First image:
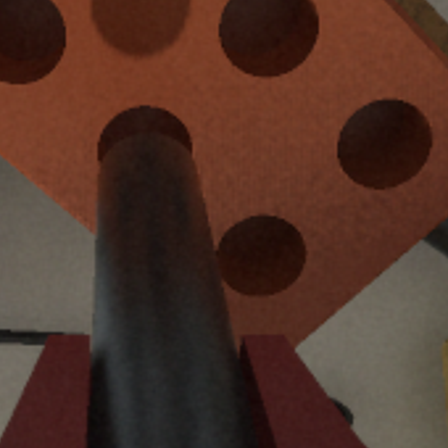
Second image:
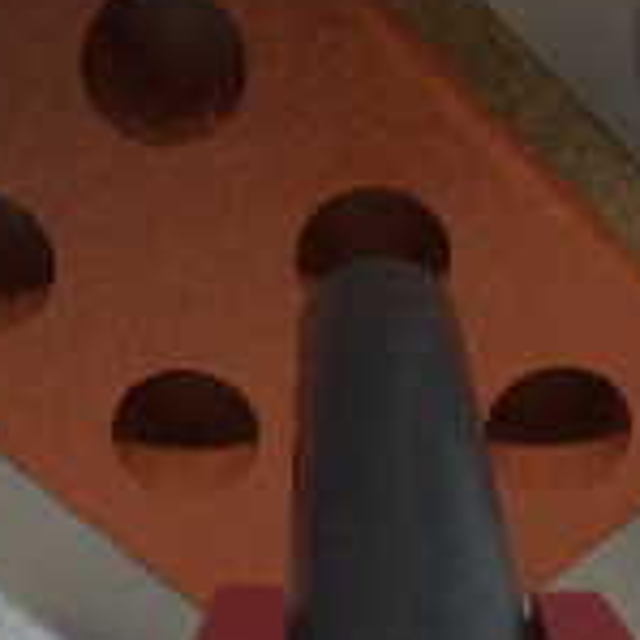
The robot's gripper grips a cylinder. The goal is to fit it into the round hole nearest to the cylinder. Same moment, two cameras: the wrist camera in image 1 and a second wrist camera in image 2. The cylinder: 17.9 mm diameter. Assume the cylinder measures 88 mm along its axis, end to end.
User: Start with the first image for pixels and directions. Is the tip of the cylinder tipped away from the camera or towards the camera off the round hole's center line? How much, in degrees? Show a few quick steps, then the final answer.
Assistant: If it were straight, the cylinder would be seen about 21° from end-on
It's seen about 23° from end-on
Its tail end leans 23 - 21 = 2° away from the camera, so its tip points towards the camera
Final answer: towards, 2 deg
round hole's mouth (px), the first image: (144, 151)
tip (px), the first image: (148, 179)
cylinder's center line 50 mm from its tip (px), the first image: (162, 333)
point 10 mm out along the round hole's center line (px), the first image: (146, 169)
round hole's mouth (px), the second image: (373, 261)
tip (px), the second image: (378, 333)
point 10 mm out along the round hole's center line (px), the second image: (376, 295)
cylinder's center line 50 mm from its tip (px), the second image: (401, 584)
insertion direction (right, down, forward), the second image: [-0.02, -0.46, 0.89]
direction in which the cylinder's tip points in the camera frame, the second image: [-0.02, -0.42, 0.91]
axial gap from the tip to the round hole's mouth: 18.1 mm
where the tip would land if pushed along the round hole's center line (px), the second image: (373, 268)
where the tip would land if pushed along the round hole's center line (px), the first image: (144, 147)
